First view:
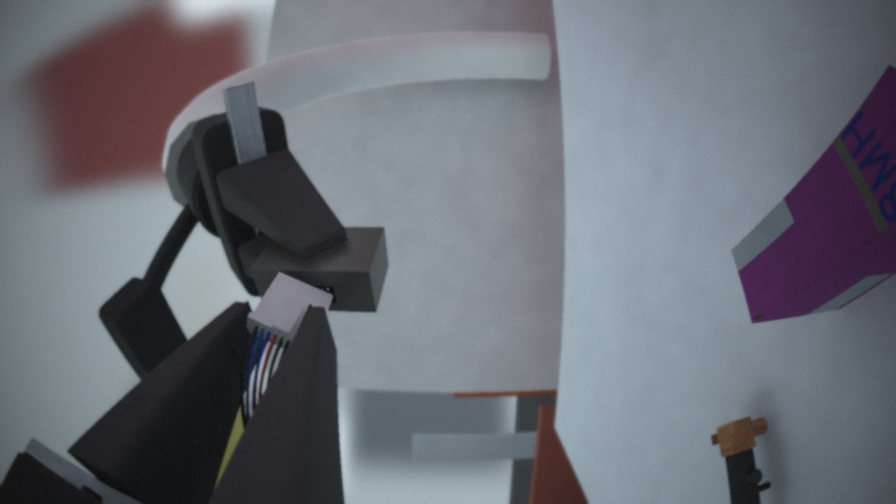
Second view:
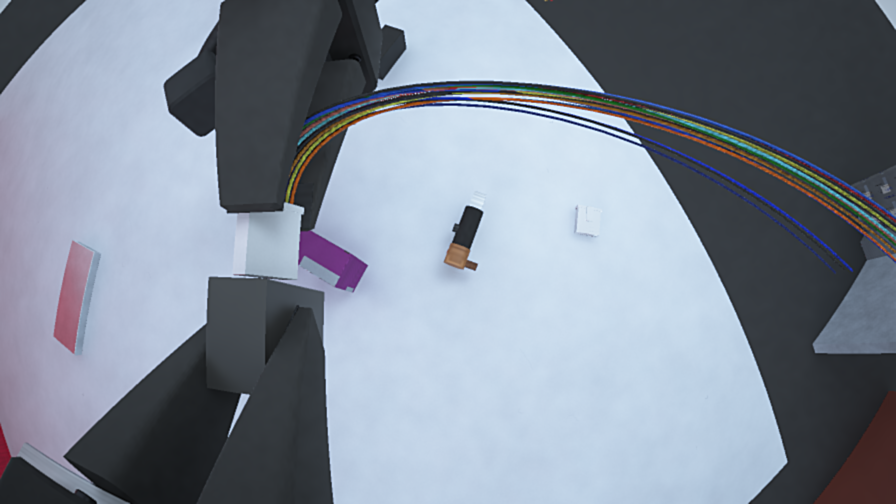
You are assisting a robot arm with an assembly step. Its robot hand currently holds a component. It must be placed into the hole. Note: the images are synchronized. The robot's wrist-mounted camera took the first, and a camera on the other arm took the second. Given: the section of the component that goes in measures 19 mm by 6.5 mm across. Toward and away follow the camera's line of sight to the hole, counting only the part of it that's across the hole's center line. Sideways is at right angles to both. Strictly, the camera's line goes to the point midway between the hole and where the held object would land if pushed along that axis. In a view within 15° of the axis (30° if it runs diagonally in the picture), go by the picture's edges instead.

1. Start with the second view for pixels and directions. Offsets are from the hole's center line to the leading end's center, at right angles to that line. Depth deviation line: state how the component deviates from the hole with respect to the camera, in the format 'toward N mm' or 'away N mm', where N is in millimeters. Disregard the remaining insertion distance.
away 2 mm

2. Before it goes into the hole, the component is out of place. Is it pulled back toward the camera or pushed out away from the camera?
Pushed out

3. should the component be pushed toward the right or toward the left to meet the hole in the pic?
toward the right

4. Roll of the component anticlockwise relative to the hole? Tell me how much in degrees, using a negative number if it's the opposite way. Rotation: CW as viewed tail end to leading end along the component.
-26

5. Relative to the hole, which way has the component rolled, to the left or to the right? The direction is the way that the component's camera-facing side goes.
left

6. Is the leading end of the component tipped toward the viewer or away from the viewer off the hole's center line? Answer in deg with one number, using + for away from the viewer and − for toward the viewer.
2

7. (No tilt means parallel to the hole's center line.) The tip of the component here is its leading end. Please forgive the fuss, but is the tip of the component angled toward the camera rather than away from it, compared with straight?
No

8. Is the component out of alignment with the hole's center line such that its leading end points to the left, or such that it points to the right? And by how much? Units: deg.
right, 1°

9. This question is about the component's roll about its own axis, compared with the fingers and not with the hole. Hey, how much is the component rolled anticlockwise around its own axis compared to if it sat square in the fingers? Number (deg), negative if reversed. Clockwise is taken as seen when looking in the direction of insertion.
-26

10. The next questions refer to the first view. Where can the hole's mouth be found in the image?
(307, 293)

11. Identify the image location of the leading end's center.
(304, 289)

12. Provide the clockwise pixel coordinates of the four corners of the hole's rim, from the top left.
(279, 284), (333, 286), (337, 302), (284, 300)

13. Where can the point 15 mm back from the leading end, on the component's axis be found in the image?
(287, 321)

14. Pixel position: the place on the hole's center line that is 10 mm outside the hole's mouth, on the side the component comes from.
(298, 314)

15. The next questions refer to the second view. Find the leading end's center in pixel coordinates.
(265, 277)

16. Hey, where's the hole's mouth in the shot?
(274, 284)

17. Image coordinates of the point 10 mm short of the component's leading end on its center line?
(267, 242)

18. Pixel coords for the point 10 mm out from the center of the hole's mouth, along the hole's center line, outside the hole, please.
(276, 249)

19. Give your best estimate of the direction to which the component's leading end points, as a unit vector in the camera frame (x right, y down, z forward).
[0.00, 0.99, -0.15]

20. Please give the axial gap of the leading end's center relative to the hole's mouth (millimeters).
2 mm

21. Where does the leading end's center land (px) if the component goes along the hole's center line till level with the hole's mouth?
(265, 284)

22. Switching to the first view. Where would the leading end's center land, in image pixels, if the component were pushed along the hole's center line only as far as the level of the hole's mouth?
(306, 286)

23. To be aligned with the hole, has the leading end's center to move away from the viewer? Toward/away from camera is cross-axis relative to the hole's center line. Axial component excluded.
yes

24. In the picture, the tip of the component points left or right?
right

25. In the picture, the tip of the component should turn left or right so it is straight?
left
